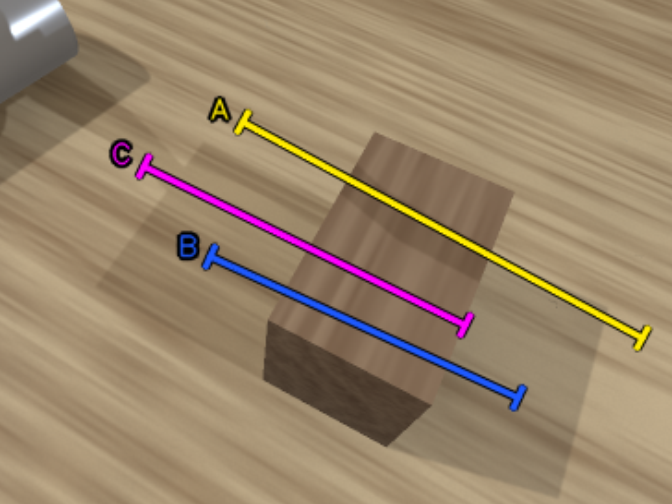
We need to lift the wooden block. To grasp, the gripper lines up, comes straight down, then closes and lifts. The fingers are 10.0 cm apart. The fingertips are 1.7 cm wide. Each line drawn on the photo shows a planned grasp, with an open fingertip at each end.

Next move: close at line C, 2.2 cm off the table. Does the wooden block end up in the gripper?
Yes
